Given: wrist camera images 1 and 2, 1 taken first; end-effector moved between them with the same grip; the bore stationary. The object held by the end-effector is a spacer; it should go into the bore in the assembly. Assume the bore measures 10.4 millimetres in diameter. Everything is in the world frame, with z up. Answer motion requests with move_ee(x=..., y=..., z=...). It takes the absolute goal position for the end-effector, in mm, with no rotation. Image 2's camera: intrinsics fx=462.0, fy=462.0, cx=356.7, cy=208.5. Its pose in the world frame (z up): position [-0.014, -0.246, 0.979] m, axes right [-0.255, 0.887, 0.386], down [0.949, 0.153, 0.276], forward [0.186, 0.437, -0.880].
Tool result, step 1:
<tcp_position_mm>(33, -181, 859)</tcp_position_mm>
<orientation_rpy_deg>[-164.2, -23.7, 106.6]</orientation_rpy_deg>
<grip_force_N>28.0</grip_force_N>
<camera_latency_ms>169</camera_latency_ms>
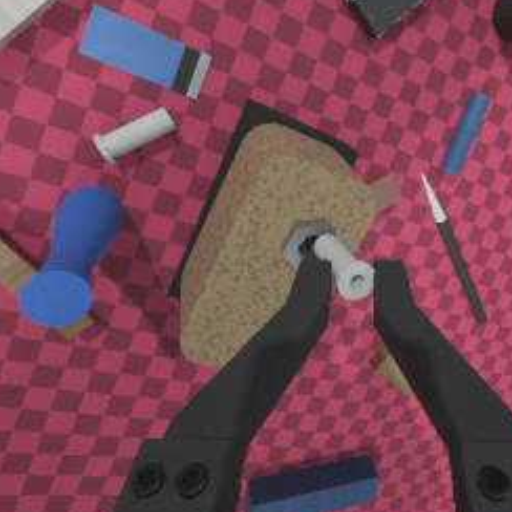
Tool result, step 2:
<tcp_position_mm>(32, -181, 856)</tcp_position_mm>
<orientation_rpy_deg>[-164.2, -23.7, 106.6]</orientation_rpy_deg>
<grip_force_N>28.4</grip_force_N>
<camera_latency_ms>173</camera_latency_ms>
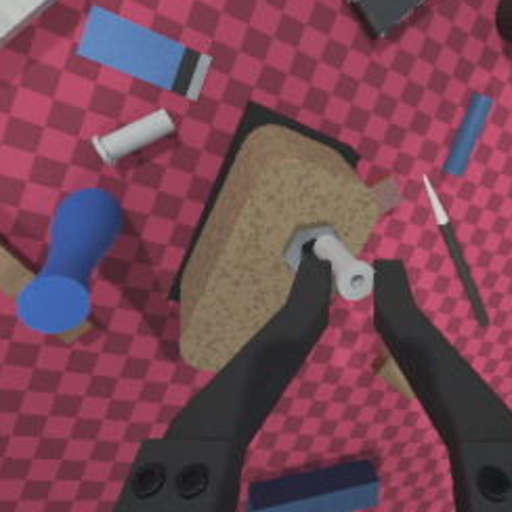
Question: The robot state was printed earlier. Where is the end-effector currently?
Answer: (32, -181, 856)
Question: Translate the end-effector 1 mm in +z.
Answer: move_ee(x=32, y=-181, z=857)
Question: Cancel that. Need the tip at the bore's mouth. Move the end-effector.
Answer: move_ee(x=35, y=-184, z=855)
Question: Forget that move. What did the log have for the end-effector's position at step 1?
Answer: (33, -181, 859)
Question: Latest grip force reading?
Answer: 28.4 N
